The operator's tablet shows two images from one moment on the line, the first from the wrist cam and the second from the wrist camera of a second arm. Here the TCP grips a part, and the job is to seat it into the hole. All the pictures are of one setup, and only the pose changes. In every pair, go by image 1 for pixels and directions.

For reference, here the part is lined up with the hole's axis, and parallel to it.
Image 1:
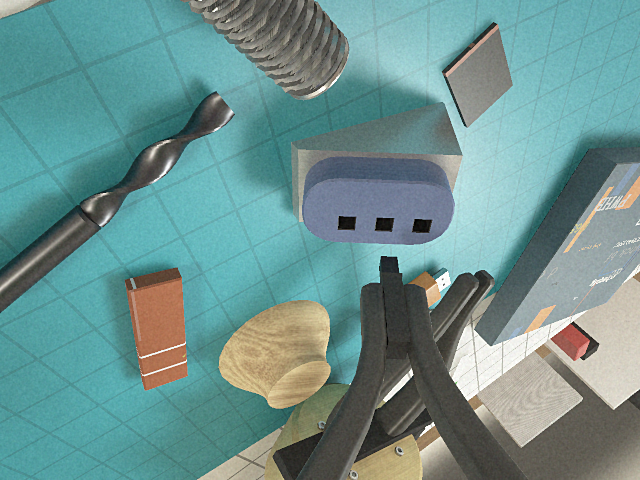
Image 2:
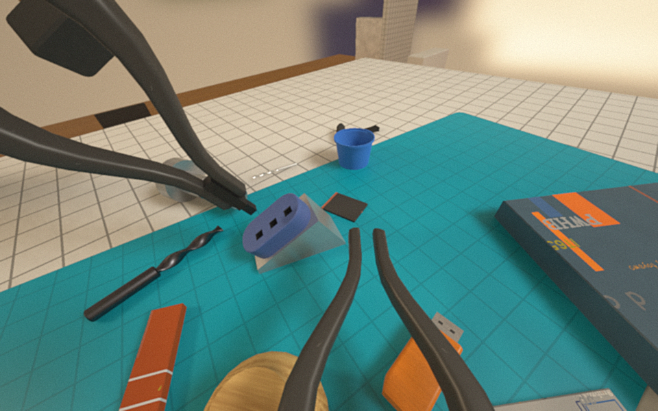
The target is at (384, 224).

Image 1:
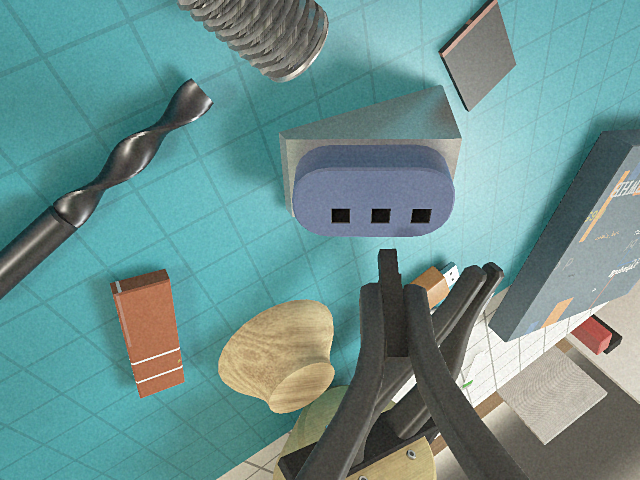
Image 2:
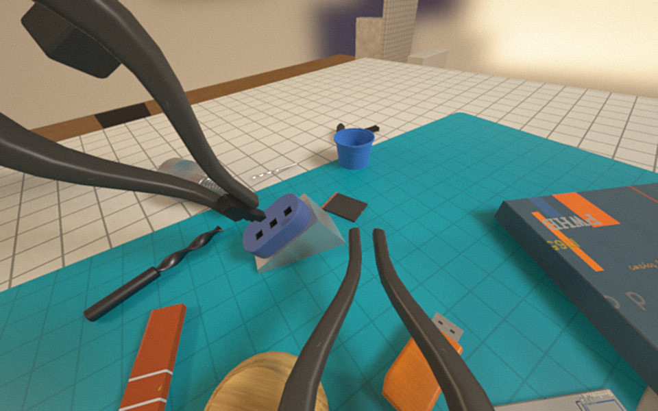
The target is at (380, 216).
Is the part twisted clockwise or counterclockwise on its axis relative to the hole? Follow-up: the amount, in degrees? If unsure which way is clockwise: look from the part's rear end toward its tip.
3° clockwise
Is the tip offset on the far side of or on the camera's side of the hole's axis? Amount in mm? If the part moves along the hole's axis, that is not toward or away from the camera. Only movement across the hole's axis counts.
3.7 mm to the far side
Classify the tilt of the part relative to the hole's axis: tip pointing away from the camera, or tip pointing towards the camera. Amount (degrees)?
22° towards
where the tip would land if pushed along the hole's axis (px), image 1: (384, 225)
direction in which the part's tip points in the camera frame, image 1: [-0.01, -0.90, 0.43]

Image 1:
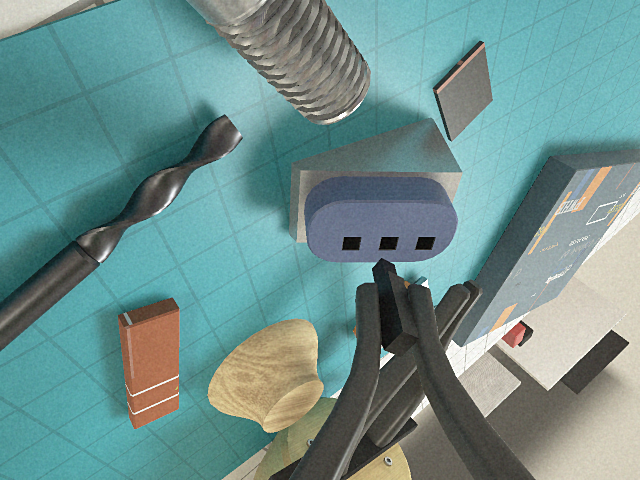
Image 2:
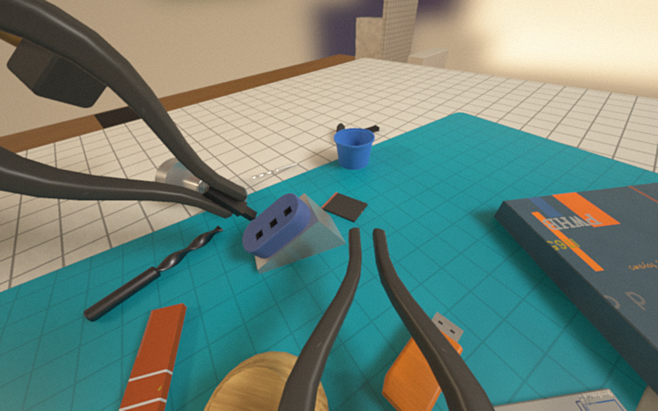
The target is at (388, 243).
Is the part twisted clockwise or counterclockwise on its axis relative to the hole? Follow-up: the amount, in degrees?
28° clockwise
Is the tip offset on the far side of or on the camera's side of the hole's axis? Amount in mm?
3.3 mm to the camera's side
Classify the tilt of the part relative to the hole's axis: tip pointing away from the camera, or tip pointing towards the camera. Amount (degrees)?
8° away
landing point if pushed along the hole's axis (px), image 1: (376, 239)
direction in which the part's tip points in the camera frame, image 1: [-0.04, -0.58, 0.82]

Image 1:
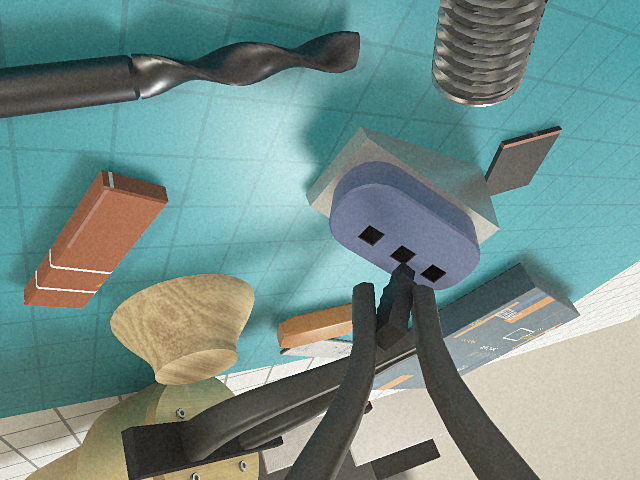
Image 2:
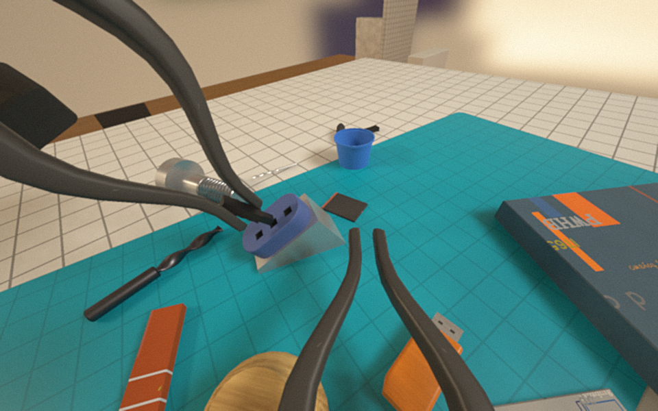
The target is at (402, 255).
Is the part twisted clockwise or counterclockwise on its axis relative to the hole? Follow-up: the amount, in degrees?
1° counterclockwise
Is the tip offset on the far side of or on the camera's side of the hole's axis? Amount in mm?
2.6 mm to the far side
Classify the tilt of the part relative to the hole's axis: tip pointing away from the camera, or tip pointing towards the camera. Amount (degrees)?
12° away
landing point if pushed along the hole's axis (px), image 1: (403, 261)
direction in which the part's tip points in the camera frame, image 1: [0.29, -0.46, 0.84]

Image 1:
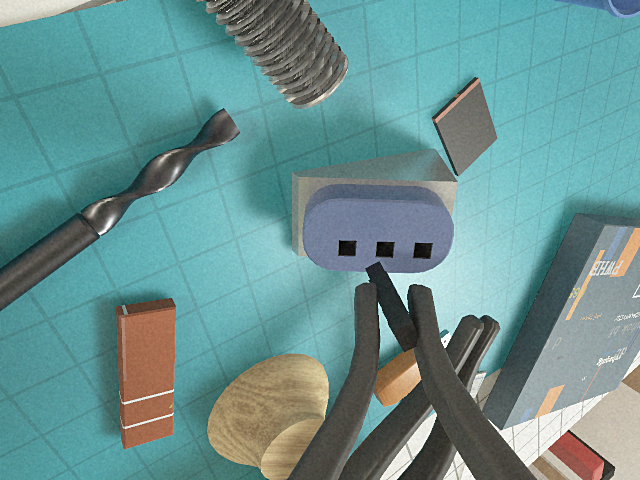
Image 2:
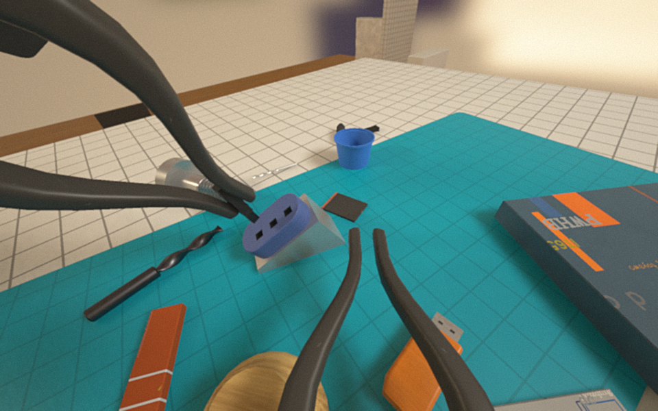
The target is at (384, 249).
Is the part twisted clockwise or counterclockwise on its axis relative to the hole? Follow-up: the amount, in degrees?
29° counterclockwise
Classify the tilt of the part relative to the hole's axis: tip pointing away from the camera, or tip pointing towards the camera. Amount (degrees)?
3° towards
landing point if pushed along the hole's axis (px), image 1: (372, 250)
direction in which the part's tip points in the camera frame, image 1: [-0.16, -0.48, 0.87]

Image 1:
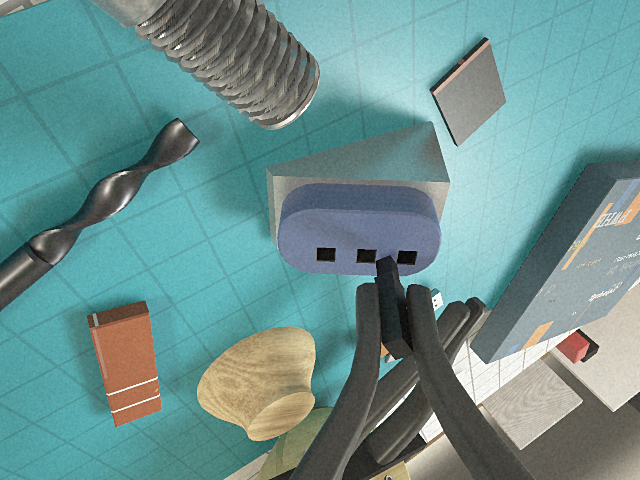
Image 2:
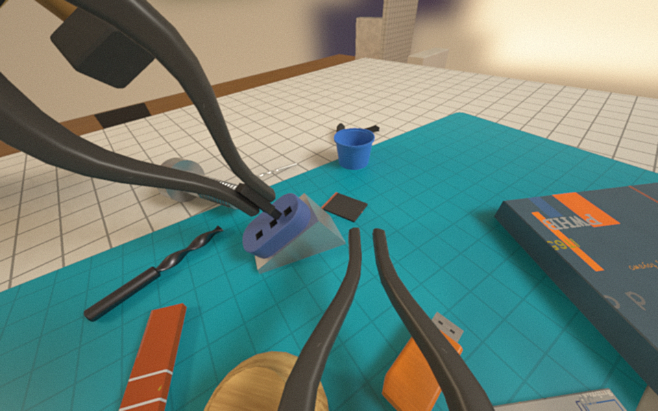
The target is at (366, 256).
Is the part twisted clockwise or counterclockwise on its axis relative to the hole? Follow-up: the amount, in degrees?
32° counterclockwise
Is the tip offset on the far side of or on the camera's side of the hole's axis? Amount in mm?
1.2 mm to the far side
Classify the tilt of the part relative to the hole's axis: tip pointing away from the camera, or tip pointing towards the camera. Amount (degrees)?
2° away
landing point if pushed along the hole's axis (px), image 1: (385, 257)
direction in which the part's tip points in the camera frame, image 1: [0.01, -0.66, 0.75]
